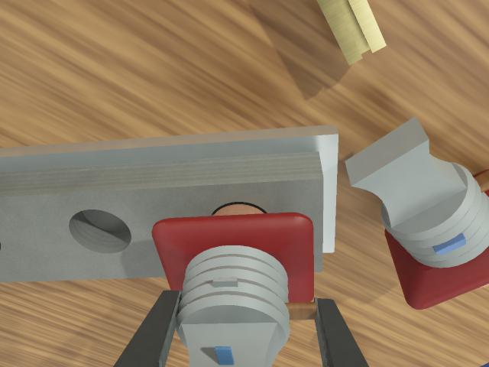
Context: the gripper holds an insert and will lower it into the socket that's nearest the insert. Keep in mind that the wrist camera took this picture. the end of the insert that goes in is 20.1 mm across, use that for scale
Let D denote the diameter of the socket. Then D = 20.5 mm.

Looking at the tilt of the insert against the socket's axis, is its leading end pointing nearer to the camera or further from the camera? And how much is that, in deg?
0 degrees
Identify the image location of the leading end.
(240, 226)
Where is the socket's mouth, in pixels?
(240, 226)
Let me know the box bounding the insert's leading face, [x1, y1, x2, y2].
[210, 204, 270, 247]
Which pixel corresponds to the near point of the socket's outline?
(242, 201)
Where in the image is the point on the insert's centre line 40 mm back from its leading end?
(231, 344)
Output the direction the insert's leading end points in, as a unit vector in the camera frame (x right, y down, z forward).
[0.05, -0.61, 0.79]
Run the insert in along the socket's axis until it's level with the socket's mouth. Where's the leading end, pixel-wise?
(240, 226)
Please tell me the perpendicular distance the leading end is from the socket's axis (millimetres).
0.1 mm
